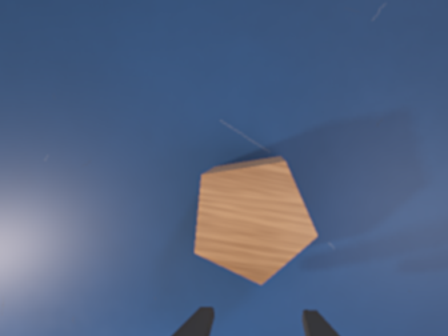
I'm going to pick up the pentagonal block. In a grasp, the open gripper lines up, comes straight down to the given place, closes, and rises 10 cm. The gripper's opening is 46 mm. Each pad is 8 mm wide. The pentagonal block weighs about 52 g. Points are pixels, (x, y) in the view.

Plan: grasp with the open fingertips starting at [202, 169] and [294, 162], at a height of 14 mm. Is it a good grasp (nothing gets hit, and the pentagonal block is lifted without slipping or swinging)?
Yes.
